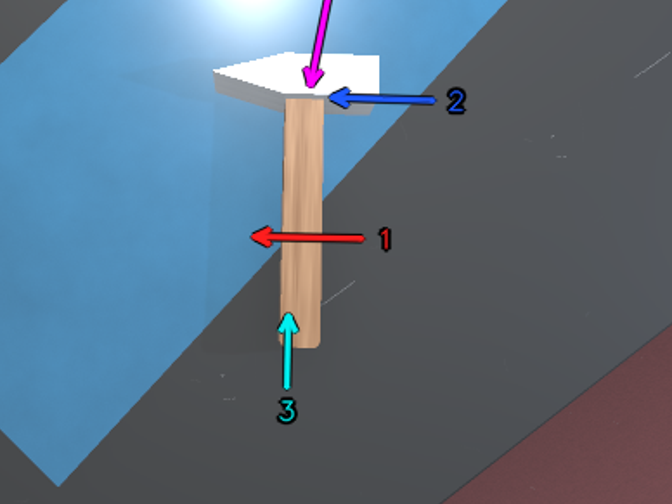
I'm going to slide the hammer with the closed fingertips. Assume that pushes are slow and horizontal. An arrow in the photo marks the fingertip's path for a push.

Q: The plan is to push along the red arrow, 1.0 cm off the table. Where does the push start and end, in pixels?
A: From [361, 238] to [254, 236]

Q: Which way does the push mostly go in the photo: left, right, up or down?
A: left

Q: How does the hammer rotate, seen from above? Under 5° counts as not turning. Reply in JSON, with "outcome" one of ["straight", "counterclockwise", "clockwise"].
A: {"outcome": "clockwise"}
